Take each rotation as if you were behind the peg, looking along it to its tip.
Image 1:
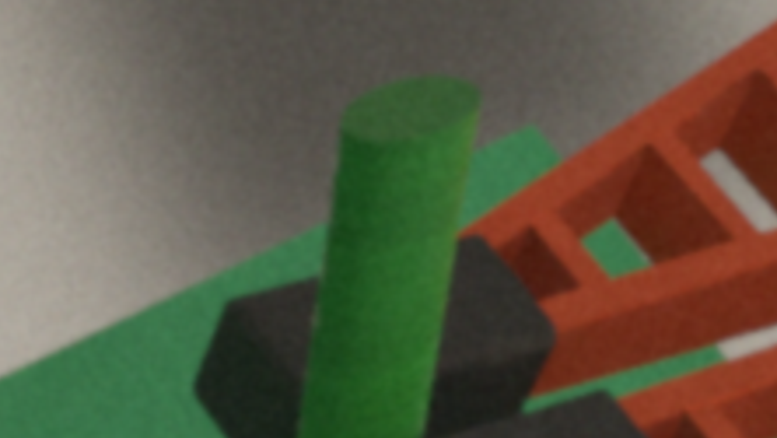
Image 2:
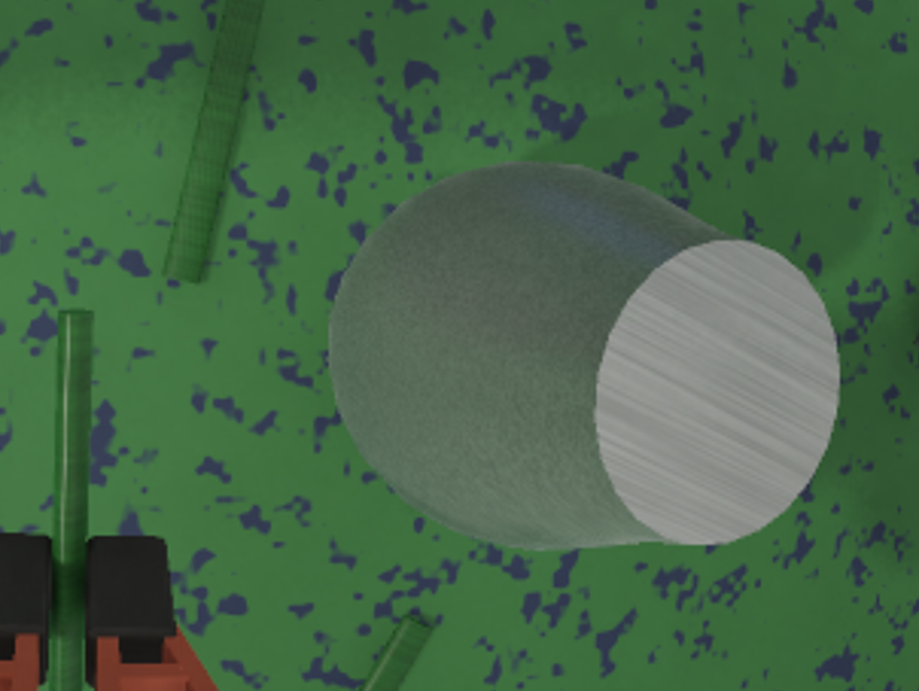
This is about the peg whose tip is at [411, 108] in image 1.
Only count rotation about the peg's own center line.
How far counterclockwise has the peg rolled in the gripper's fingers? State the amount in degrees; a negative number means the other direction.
10
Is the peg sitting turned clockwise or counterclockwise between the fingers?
Counterclockwise
